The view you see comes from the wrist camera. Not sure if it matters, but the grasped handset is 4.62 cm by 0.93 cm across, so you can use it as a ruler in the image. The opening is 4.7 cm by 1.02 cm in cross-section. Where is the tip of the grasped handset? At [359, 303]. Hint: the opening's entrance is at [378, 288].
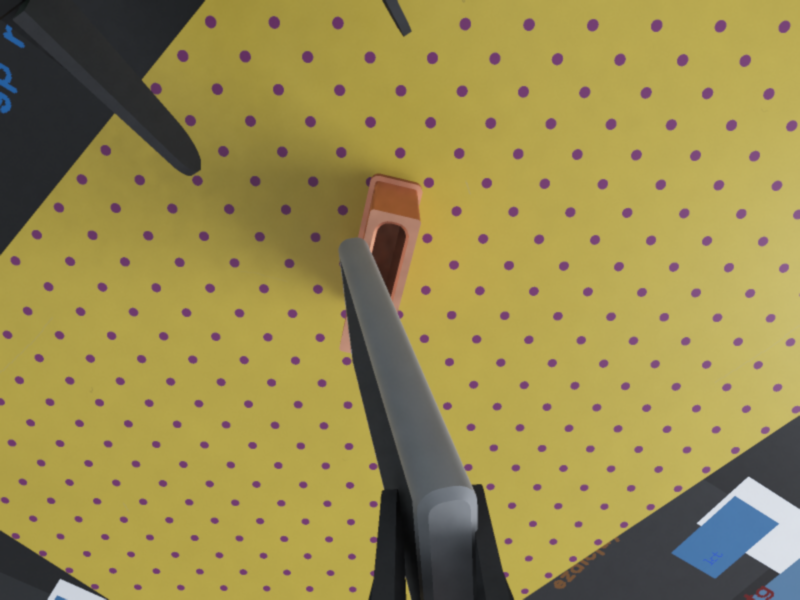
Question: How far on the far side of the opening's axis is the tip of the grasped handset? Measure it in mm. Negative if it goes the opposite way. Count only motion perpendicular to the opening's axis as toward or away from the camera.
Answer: -0.6
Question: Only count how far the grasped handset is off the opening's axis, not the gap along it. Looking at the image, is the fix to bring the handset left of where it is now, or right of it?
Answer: The fix is to bring it right.
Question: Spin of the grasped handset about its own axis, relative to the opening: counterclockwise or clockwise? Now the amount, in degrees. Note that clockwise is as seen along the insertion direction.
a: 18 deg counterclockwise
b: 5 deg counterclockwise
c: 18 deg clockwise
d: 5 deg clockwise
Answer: a
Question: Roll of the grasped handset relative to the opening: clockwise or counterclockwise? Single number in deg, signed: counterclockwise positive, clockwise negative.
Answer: 18
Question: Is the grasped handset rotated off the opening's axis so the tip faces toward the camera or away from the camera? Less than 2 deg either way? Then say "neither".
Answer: neither
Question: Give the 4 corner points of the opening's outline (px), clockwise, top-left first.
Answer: [379, 221], [408, 228], [377, 349], [350, 344]
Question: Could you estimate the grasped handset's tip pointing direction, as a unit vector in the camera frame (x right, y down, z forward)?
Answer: [-0.19, -0.43, 0.89]
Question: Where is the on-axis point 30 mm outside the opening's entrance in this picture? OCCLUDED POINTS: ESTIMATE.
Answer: [375, 324]
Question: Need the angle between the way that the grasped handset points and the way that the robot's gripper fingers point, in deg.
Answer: 11 deg
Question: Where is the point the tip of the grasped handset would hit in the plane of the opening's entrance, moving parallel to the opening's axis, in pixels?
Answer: [362, 284]
